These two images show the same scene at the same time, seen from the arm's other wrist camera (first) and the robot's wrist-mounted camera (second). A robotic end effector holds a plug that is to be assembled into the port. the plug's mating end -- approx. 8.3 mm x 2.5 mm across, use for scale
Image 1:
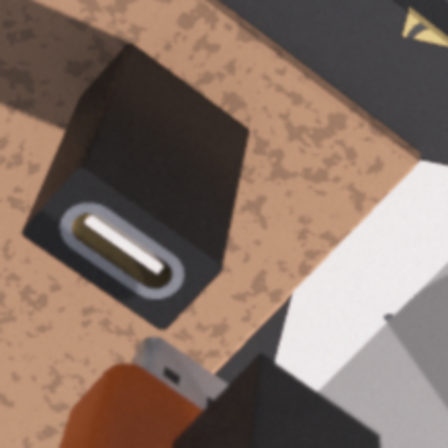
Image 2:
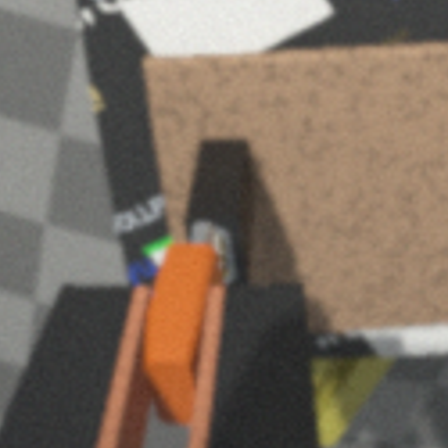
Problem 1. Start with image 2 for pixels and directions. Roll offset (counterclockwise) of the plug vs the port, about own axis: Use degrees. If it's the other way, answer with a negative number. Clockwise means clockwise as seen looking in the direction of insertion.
0.0

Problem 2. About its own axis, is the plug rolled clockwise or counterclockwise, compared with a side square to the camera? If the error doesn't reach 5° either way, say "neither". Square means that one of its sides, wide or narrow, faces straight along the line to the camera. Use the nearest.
Counterclockwise

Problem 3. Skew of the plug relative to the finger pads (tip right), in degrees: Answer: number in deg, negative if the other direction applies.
3.2

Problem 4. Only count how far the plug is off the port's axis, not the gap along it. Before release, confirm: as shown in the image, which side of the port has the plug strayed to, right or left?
Left

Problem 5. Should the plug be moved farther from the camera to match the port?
Yes

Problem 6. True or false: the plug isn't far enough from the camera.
True

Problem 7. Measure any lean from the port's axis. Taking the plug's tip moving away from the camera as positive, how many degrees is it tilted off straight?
-1.9°

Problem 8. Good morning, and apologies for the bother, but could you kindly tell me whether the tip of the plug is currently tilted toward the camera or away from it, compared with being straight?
Toward

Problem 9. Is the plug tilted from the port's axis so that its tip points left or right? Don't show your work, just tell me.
Right

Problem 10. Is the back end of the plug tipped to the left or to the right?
left

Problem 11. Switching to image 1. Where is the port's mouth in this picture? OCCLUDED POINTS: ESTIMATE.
(122, 251)

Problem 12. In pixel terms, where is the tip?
(187, 373)

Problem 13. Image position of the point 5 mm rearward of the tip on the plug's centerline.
(178, 419)

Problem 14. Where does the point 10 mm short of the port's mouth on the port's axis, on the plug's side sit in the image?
(95, 338)

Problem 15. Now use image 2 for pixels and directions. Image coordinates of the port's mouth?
(216, 256)

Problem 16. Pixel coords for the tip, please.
(207, 246)

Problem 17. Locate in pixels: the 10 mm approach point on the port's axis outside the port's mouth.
(209, 305)

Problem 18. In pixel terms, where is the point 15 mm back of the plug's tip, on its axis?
(187, 331)

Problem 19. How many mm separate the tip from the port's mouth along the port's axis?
7 mm

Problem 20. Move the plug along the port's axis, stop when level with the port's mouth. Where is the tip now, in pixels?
(212, 212)

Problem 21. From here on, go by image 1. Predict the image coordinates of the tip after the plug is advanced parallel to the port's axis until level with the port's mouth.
(201, 310)

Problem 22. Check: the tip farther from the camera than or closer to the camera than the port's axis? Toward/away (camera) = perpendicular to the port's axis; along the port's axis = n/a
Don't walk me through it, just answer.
Farther

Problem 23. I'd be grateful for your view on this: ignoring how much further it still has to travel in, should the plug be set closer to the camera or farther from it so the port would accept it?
closer

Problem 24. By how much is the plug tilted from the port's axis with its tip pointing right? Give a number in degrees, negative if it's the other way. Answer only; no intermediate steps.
-0.2

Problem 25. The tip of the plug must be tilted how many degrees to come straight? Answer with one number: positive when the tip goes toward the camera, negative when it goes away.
+3.4°

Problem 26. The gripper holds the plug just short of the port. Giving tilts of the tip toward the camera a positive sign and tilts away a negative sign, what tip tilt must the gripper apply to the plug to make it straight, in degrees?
+3.4°
